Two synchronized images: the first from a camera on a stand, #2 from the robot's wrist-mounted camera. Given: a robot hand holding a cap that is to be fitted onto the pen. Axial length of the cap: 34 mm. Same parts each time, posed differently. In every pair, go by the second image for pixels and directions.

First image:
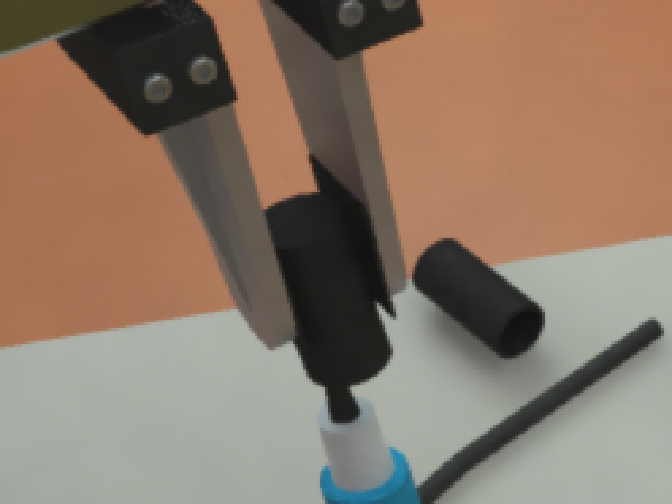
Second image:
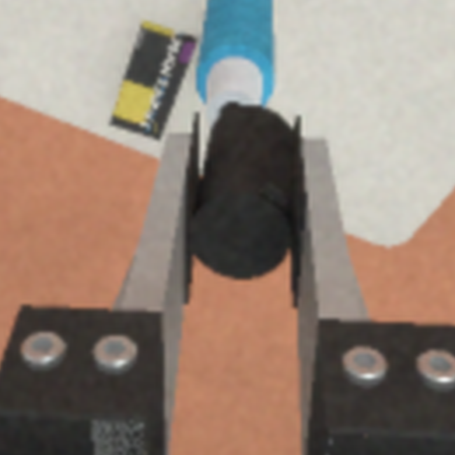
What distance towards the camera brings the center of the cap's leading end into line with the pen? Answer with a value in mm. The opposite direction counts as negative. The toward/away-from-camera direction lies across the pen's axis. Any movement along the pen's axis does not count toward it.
0.0

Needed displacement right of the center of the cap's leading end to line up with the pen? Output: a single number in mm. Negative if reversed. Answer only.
-4.0

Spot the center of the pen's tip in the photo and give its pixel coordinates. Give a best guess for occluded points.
(231, 138)

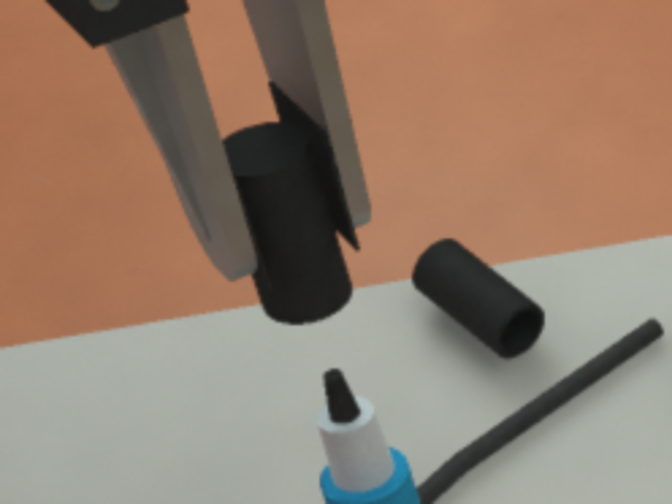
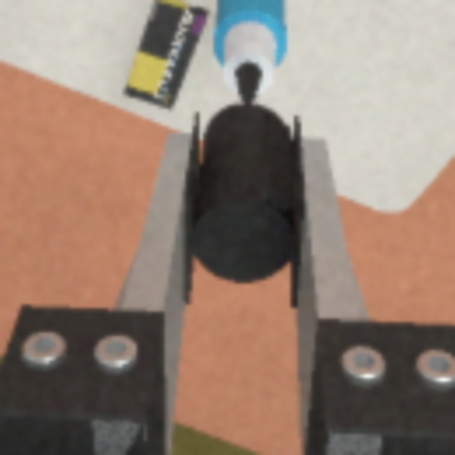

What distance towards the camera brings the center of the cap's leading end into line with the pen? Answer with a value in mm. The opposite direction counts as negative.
0.0

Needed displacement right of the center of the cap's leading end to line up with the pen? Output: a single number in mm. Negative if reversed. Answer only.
0.0

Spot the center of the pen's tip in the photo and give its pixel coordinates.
(247, 95)
